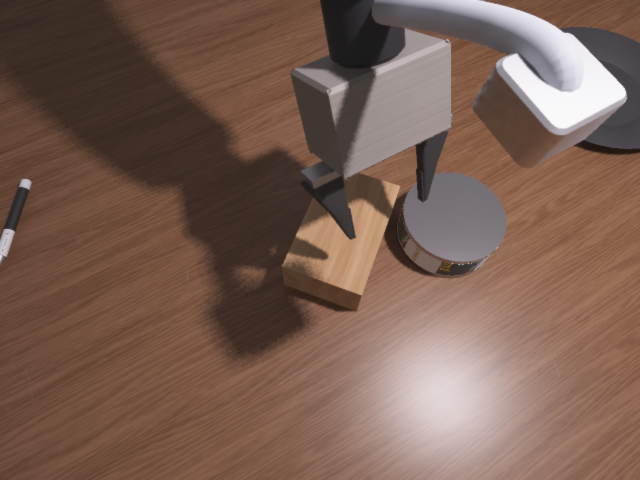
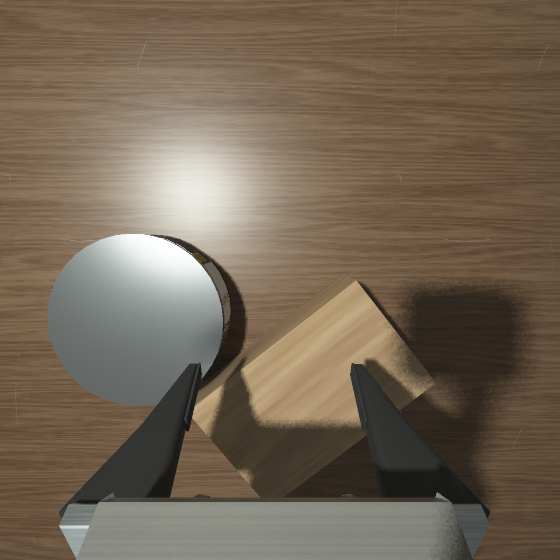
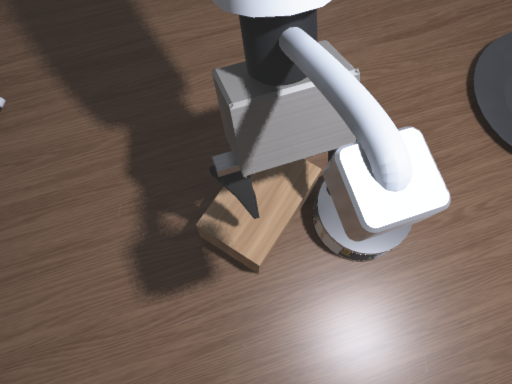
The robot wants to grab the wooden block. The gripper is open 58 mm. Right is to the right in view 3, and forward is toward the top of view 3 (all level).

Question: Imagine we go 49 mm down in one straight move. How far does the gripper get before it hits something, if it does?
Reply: About 35 mm
